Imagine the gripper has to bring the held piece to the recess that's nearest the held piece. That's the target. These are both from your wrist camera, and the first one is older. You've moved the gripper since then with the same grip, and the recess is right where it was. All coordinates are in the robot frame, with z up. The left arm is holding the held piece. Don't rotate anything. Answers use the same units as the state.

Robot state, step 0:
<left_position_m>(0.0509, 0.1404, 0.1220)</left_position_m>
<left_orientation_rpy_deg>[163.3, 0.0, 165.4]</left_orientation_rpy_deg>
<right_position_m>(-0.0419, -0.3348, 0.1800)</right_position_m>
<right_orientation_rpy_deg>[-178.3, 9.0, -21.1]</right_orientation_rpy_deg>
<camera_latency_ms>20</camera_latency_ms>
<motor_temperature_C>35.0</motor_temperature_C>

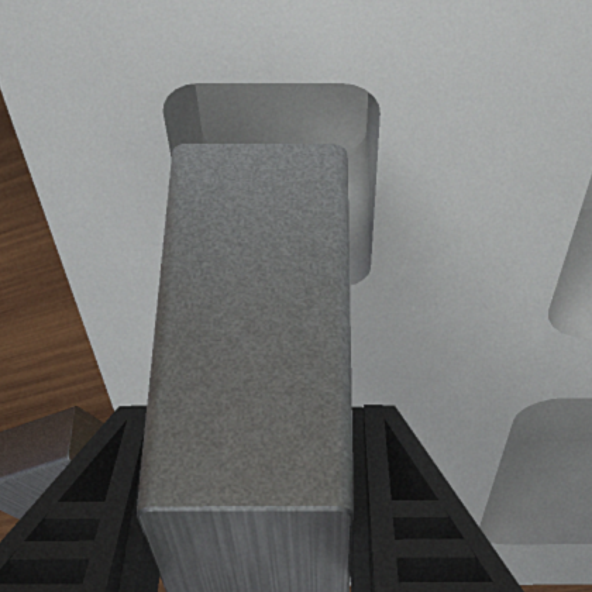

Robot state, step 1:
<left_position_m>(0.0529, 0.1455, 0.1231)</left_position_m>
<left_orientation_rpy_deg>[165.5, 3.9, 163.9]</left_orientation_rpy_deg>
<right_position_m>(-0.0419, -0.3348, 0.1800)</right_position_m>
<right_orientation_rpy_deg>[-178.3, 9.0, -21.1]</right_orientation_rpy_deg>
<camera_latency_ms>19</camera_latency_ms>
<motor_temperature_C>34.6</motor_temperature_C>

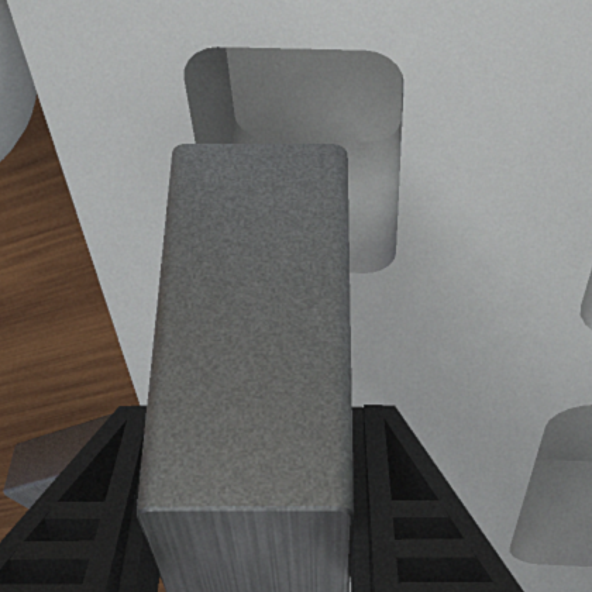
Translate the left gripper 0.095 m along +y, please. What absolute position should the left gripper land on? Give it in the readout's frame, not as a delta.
(0.0529, 0.2405, 0.1231)
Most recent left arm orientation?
[165.5, 3.9, 163.9]
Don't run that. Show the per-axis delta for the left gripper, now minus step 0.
(0.0020, 0.0051, 0.0011)
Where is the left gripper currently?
(0.0529, 0.1455, 0.1231)
